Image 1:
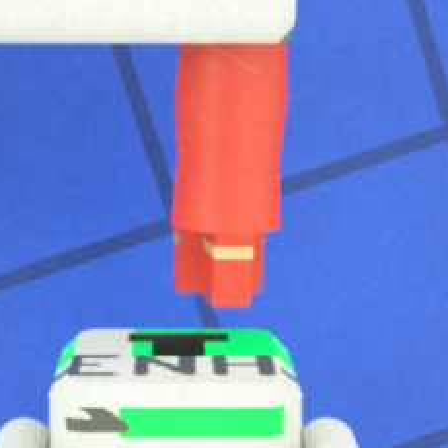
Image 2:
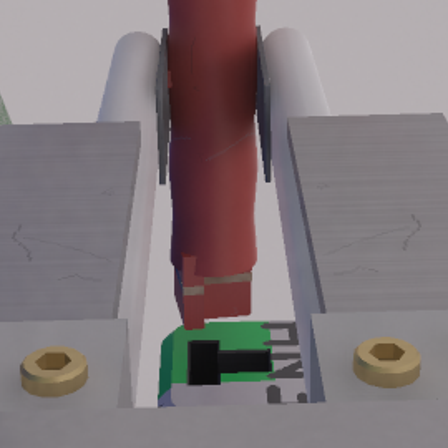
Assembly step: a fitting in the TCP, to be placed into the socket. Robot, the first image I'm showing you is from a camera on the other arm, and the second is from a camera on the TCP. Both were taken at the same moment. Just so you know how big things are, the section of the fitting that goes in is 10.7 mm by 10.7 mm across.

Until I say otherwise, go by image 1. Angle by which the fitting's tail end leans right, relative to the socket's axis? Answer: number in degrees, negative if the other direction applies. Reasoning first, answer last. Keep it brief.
Tip at (222,297)
20 mm back along its center line: (229,129)
If it were straight, that would be at (224,129)
The difference has a component of 5.1 px right
At about 8.49 px/mm, that's 5.1 / 8.49 = 0.6 mm
Its tail end leans asin(0.6 / 20) = 2° that way, so its tip points left
So: 2
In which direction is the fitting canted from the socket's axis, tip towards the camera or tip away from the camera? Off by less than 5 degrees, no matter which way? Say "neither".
neither
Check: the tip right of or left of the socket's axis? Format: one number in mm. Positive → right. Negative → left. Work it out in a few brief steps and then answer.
Tip at (222,297), socket at (178,344)
Gap along the axis ≈ 5.4 mm
Pushed straight in, it lands at (222,340)
Its miss has a component of 44.1 px right
Scale that way ≈ 8.11 px/mm
Offset = 44.1 / 8.11 = 5.4 mm
So: 5.4
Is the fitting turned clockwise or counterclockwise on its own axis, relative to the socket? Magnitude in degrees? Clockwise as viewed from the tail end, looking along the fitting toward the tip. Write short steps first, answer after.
Across its tip, its midline runs from (181,297) to (263,296)
Matched to the socket, that would run from (181,295) to (264,298)
So it's rolled about 9° counterclockwise
So: Counterclockwise, 9 degrees
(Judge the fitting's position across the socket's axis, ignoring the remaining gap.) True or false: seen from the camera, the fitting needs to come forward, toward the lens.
True
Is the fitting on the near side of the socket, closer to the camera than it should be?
No
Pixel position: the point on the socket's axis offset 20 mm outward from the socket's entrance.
(178,178)
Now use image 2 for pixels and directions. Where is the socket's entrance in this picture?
(229,361)
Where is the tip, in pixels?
(214,311)
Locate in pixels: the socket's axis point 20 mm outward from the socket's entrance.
(226,240)
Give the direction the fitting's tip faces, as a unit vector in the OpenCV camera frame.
[0.00, 0.95, 0.31]
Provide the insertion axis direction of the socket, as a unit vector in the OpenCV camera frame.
[0.02, 0.94, 0.34]
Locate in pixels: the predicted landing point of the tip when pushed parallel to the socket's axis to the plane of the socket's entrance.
(214,342)
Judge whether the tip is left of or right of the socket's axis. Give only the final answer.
Left
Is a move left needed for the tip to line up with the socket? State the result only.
No
